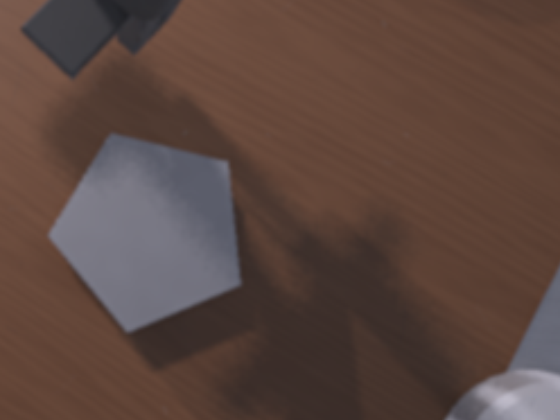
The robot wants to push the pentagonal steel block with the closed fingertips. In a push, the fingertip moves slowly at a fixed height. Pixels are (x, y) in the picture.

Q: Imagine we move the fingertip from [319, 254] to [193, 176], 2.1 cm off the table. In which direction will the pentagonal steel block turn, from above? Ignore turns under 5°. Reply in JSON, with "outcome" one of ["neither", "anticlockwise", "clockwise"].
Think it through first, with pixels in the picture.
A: In the picture, it goes mostly left.
The center of mass is at [146, 226].
The push's line passes above the center of mass.
Pushing left, above the center of mass, turns it counterclockwise.
Answer: {"outcome": "anticlockwise"}
